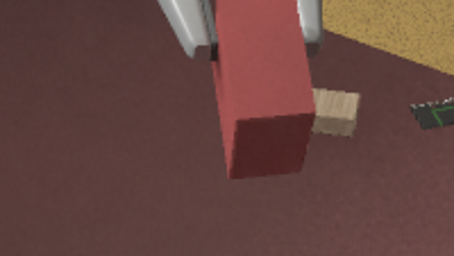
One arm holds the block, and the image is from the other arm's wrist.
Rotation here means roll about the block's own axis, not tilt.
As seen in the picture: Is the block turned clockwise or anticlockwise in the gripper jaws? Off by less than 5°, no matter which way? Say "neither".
anticlockwise
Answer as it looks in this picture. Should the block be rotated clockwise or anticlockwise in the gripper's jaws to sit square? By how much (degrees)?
clockwise, 7°
